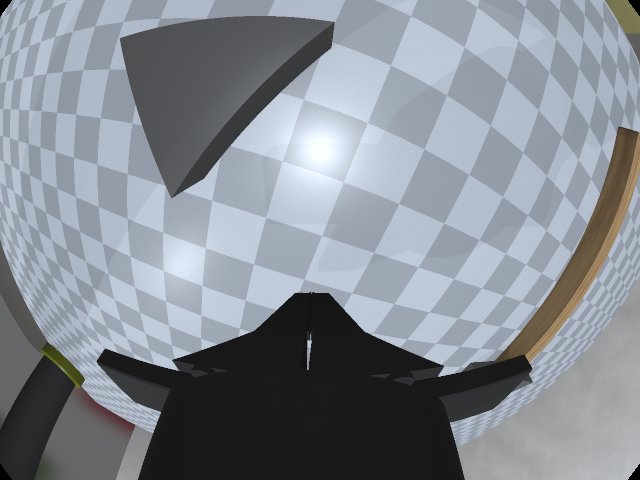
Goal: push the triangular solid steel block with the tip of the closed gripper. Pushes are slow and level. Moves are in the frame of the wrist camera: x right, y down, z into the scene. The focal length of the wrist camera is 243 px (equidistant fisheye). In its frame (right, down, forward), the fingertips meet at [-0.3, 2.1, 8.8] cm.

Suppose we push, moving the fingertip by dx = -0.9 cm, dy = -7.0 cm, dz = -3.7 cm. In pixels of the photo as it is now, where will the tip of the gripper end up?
[275, 56]

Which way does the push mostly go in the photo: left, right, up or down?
up

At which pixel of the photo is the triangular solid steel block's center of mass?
[207, 83]

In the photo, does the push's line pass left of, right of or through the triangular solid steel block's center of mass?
Right of it

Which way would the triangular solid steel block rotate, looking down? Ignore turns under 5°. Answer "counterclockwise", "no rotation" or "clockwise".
counterclockwise
